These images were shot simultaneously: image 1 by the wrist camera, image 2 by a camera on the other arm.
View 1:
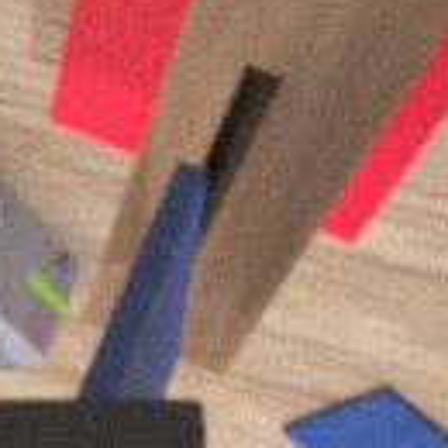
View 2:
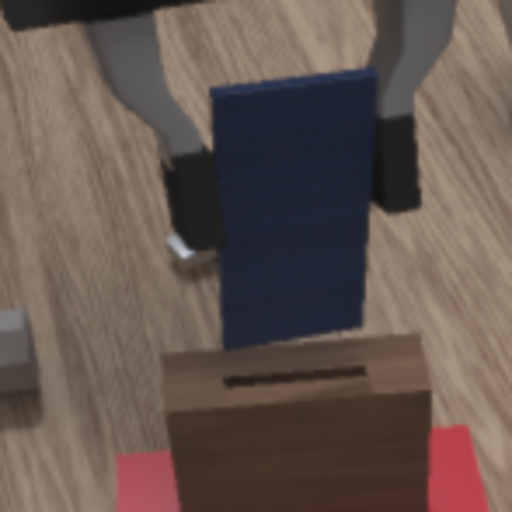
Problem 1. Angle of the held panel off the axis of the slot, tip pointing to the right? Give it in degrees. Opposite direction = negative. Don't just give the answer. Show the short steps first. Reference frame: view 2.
Tip at (292, 336)
50 mm back along its center line: (294, 128)
If it were straight, that would be at (280, 122)
The difference has a component of 14.0 px to the right
At about 5.17 px/mm, that's 14.0 / 5.17 = 2.7 mm
Its rear end leans asin(2.7 / 50) = 3° that way, so its tip points to the left
Answer: -3
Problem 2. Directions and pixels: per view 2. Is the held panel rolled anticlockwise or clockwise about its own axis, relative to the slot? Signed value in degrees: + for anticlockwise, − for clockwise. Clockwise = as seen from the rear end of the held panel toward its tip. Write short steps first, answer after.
Across its tip, its midline runs from (223, 348) to (361, 324)
Matched to the slot, that would run from (220, 339) to (364, 333)
So it's rolled about 11° anticlockwise
Answer: 11
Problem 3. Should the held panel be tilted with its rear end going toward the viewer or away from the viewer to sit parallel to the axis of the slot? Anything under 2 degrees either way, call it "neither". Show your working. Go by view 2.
If it were straight, the held panel would be seen about 53° from end-on
It's seen about 50° from end-on
Its rear end leans 53 - 50 = 3° toward the viewer, so its tip points away from the viewer
Answer: Away
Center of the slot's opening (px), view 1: (209, 191)
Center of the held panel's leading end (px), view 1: (178, 275)
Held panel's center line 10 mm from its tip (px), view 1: (144, 356)
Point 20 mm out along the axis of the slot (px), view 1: (156, 344)
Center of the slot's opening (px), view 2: (295, 376)
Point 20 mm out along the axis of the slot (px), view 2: (290, 303)
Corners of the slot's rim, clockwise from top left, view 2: (223, 377), (365, 365), (367, 376), (224, 388)
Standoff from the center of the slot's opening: 11.4 mm
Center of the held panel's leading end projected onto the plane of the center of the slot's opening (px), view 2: (295, 377)
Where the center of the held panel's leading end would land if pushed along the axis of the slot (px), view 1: (207, 190)
